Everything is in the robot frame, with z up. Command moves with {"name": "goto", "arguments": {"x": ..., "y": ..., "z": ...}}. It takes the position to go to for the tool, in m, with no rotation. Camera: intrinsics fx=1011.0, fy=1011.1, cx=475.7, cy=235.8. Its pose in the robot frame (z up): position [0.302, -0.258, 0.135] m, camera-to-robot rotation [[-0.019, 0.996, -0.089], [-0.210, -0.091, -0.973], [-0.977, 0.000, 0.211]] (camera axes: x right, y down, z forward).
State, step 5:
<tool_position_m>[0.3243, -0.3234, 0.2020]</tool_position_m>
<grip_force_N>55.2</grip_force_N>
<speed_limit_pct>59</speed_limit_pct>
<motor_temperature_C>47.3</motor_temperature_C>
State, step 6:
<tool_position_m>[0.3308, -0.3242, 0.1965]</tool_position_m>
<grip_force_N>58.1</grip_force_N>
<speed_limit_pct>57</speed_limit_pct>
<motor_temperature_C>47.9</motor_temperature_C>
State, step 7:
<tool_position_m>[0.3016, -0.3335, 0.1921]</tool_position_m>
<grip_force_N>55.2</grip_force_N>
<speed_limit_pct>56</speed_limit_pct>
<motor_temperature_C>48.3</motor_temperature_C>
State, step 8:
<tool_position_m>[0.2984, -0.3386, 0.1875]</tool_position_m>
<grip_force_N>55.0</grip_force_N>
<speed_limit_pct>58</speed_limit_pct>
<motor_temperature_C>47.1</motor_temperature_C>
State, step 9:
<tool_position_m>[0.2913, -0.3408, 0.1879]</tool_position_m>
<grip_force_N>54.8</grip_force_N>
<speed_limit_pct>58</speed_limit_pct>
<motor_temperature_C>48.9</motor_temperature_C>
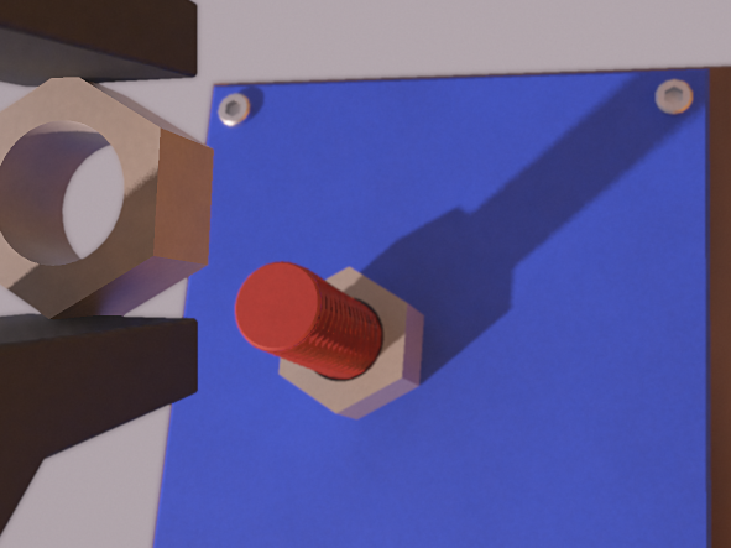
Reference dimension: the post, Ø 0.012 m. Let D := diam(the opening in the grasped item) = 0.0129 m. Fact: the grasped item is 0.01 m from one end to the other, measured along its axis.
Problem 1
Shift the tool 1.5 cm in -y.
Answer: {"name": "goto", "arguments": {"x": 0.2913, "y": -0.3558, "z": 0.1879}}
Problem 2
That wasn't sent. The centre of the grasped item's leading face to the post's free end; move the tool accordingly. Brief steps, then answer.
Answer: Now at [0.2913, -0.3408, 0.1879]
Move by [0.0086, -0.0310, -0.0031]
x: 0.2913 + 0.0086 = 0.2999
y: -0.3408 - 0.0310 = -0.3718
z: 0.1879 - 0.0031 = 0.1848
Answer: {"name": "goto", "arguments": {"x": 0.2999, "y": -0.3718, "z": 0.1848}}
